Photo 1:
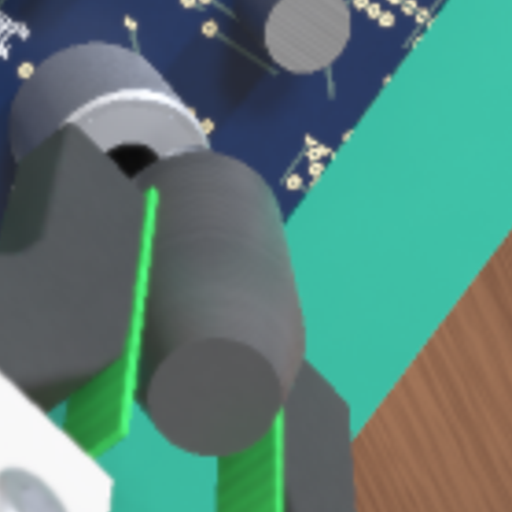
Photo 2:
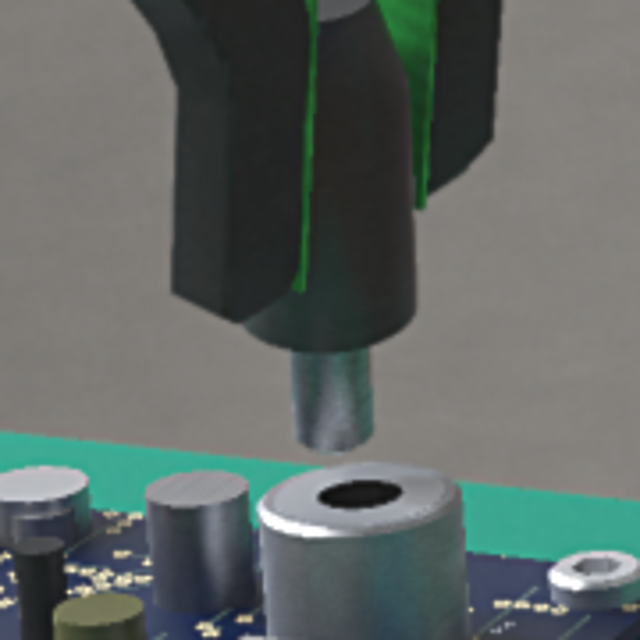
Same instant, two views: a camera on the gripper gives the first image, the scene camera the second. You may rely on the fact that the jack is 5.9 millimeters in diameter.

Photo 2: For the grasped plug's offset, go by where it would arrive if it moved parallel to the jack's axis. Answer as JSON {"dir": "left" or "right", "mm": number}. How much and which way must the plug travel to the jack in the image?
{"dir": "right", "mm": 1}
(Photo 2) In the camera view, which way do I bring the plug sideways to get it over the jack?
To the right
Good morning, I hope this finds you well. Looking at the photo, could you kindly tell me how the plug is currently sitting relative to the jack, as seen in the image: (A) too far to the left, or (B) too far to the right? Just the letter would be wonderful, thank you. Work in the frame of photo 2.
A
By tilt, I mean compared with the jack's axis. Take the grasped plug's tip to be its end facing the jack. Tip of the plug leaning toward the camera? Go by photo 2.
No
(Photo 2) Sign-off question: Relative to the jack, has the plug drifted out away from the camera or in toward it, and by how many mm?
Out away from the camera, 4 mm
